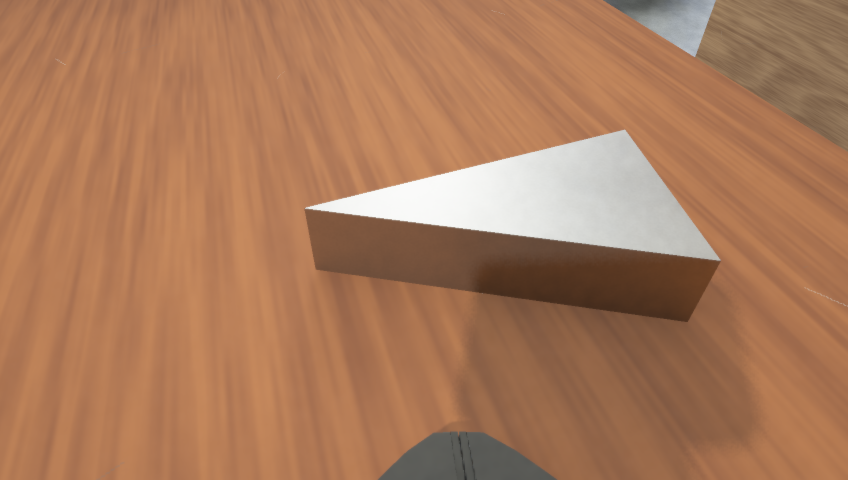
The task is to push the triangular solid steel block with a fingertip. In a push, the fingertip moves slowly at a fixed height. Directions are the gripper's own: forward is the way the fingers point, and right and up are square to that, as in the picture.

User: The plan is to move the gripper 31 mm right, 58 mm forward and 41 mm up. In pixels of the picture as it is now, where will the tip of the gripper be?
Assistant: (535, 239)

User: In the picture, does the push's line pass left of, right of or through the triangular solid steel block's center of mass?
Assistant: Through it

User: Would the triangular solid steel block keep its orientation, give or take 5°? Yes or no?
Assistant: Yes
